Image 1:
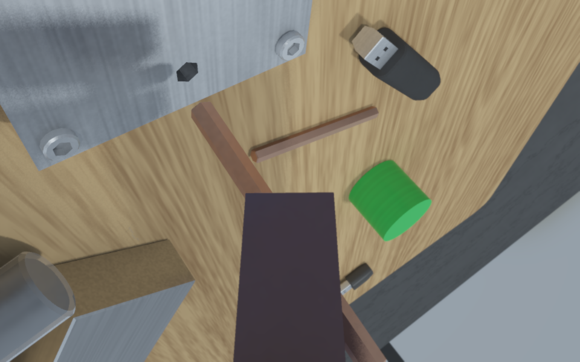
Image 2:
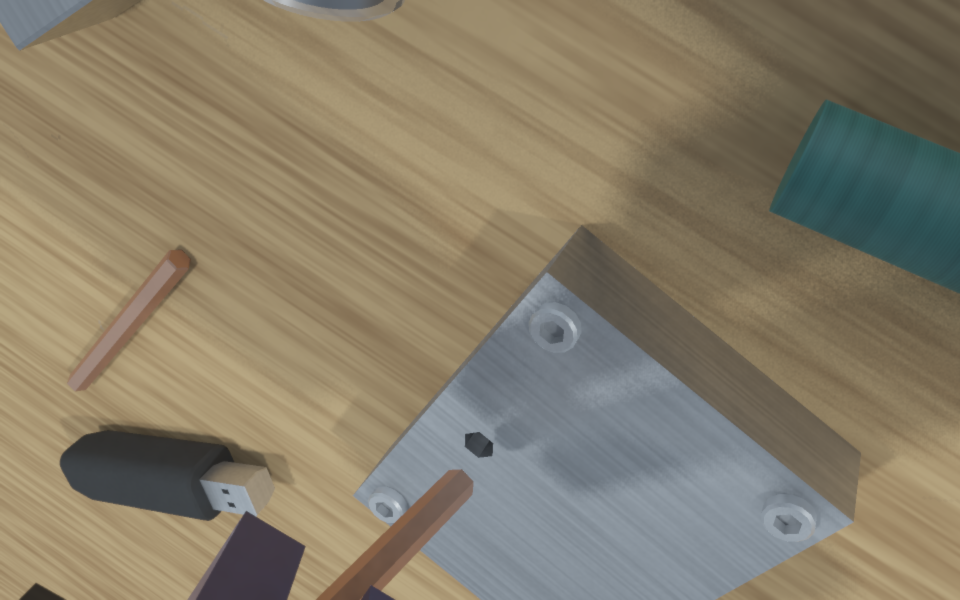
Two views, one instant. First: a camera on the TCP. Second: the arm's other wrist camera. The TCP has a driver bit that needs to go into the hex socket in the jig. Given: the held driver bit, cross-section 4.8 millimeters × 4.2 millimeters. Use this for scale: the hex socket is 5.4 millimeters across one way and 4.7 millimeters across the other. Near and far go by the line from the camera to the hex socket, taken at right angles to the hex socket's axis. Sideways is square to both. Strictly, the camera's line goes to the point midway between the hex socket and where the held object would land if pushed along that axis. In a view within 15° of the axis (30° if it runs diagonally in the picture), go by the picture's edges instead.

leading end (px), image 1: [200, 108]
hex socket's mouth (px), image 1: [187, 72]
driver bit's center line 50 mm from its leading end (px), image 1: [353, 337]
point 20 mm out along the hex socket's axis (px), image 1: [240, 139]
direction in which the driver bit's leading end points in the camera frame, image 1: [-0.55, -0.79, 0.27]
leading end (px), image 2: [461, 481]
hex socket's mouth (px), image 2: [478, 445]
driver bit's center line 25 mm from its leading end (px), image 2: [348, 595]
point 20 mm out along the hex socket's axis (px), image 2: [418, 538]
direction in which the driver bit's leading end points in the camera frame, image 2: [0.52, -0.39, 0.76]
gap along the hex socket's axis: 9.9 mm
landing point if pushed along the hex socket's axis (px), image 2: [489, 437]
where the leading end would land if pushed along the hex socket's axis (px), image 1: [174, 76]
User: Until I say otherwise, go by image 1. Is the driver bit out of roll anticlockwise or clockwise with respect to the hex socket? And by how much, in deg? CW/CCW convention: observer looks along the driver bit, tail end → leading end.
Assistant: 0°
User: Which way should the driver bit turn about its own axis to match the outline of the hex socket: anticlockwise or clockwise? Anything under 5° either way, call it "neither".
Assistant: neither
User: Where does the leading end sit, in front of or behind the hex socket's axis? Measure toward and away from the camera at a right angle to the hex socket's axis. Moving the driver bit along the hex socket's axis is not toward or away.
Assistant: in front
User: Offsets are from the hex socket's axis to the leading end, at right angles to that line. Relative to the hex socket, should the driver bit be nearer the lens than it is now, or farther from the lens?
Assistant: Farther
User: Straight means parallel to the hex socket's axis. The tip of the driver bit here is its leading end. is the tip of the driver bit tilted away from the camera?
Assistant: no
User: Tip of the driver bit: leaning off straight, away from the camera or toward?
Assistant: Toward
